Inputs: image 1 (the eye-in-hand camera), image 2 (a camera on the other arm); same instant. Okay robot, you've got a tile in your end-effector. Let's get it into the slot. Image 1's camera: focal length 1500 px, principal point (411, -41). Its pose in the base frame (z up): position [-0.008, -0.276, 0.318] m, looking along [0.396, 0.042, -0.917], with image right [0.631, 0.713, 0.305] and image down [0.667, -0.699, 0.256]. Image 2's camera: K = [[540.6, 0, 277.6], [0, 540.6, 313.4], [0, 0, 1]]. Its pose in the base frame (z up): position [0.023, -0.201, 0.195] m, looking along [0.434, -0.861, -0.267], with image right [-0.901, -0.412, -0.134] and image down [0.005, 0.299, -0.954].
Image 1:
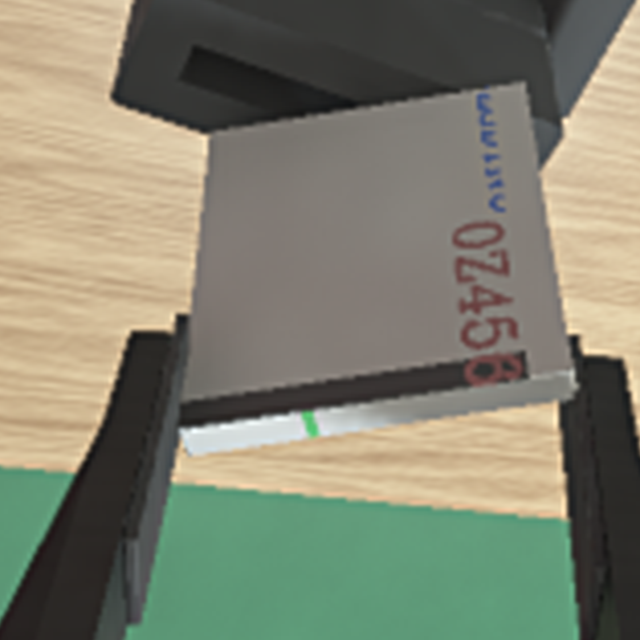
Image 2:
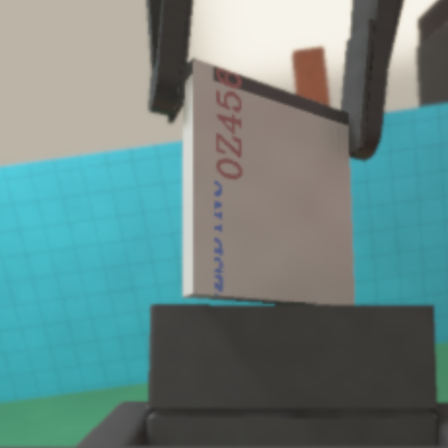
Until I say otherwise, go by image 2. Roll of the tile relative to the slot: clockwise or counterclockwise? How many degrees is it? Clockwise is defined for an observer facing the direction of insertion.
35° counterclockwise
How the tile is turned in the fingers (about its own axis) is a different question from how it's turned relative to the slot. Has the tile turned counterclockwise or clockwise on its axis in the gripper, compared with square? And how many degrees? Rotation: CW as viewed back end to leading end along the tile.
13° counterclockwise
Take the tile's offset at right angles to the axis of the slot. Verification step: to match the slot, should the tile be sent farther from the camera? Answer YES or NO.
YES
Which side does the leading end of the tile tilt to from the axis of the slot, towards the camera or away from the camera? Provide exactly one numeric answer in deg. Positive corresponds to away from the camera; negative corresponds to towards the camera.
0
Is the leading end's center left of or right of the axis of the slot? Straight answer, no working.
left
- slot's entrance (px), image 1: (340, 116)
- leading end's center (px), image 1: (369, 119)
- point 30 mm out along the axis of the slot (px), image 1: (336, 317)
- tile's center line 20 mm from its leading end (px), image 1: (373, 250)
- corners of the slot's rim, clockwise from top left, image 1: (194, 44), (497, 150), (477, 183), (177, 80)
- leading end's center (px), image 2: (276, 302)
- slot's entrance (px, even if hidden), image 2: (291, 310)
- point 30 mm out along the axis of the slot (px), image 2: (291, 152)
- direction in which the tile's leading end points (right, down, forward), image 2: [0.02, 0.99, -0.12]
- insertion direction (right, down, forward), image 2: [0.00, 0.99, -0.11]
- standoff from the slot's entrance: 1 mm
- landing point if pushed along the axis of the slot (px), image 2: (276, 309)
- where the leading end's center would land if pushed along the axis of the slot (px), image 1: (369, 113)
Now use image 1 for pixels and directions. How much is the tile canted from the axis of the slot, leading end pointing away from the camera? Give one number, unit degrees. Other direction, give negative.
-1
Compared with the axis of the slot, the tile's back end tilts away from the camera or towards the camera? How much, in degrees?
1° away
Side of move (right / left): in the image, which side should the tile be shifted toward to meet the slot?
Left
